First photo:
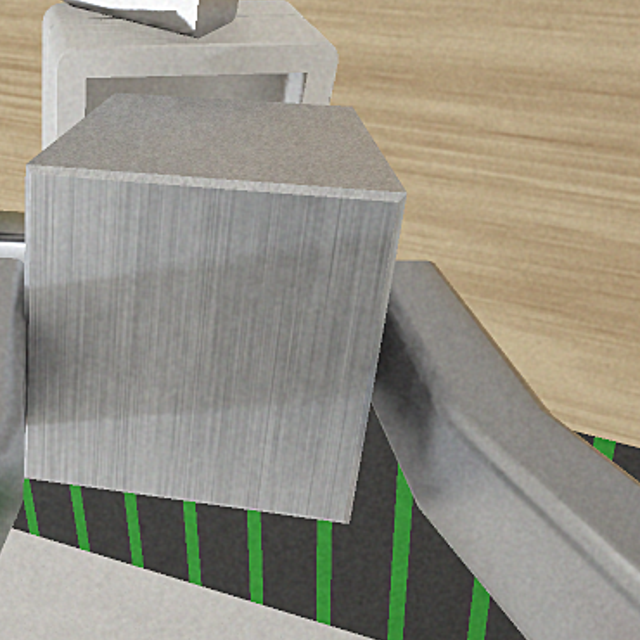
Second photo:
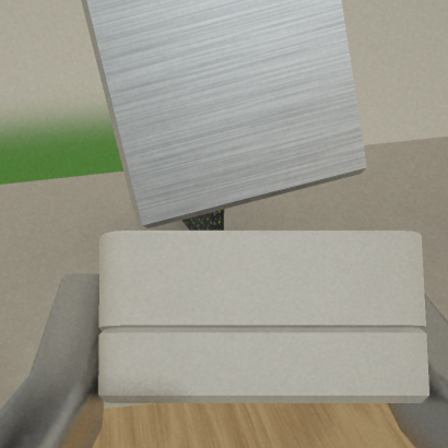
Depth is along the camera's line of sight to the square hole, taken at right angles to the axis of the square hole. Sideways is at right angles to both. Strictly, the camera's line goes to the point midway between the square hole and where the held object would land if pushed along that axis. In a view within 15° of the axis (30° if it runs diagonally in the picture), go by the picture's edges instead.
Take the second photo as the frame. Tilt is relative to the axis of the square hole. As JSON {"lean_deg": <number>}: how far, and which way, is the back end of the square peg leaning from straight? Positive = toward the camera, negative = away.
{"lean_deg": 21}

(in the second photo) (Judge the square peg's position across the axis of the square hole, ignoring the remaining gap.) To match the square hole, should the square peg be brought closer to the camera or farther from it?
Closer

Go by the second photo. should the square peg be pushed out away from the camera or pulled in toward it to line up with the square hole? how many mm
pulled in toward the camera, 2.7 mm

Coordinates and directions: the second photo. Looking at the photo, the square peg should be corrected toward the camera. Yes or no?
Yes

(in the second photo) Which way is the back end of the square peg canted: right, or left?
It's canted left.

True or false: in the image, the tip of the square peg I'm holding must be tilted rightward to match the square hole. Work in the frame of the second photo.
False
